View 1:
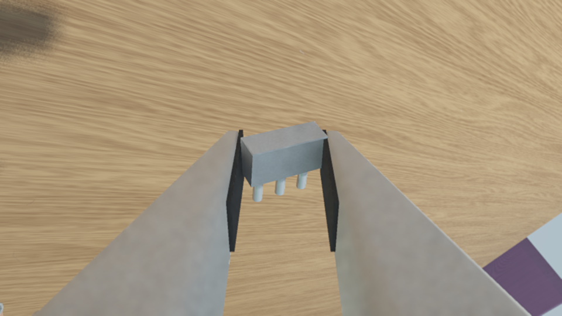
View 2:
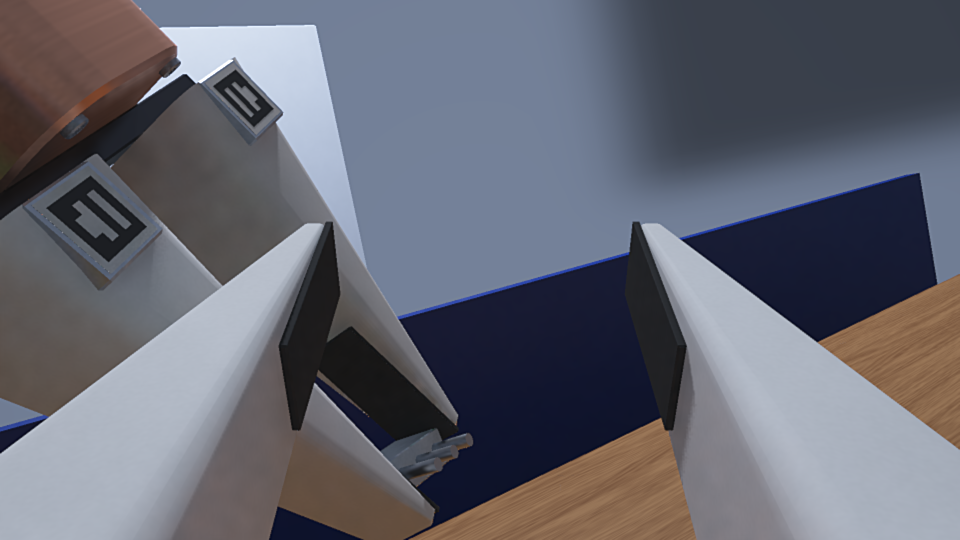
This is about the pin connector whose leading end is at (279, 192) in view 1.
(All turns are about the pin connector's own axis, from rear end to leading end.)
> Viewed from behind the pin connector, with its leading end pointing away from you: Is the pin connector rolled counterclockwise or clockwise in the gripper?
Counterclockwise
